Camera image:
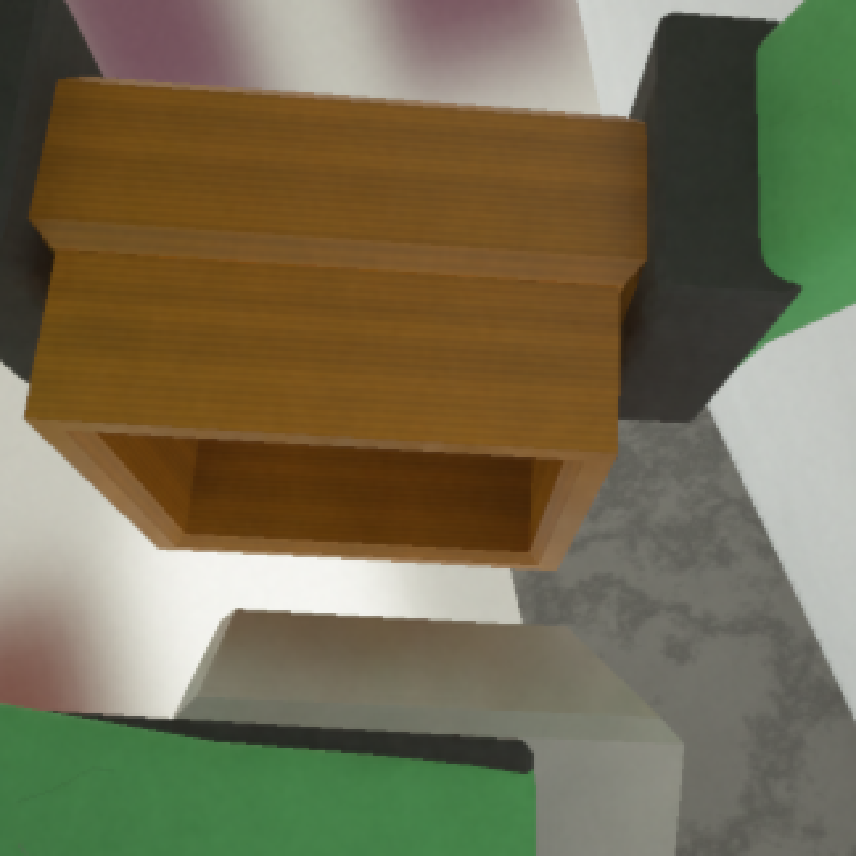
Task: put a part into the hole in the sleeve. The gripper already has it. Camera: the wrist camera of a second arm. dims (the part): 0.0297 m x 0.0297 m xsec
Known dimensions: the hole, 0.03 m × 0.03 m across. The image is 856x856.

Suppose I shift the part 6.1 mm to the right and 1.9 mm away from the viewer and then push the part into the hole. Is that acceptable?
No. That move goes the wrong way. Tilt the part's rear end 20° toward the viewer, pivoting on its tip. Twist it 7° anticlockwise, as seen from its rear end. Move the part 6.1 mm to the left and 1.9 mm away from the viewer. Then slide it straight in.
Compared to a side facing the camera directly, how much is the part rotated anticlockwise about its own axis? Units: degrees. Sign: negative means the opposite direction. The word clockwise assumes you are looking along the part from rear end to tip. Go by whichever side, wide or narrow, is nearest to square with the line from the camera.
-6
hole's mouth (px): (345,510)
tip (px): (418,654)
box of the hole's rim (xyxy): [83, 435, 568, 562]
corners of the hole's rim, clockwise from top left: (83,435), (568,463), (528,562), (183,544)
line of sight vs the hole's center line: 76°
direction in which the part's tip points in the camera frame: [0.09, -1.00, 0.01]
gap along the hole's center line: 10.5 mm
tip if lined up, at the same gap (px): (332,653)
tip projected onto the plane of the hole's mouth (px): (427,510)
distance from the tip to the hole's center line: 6.3 mm
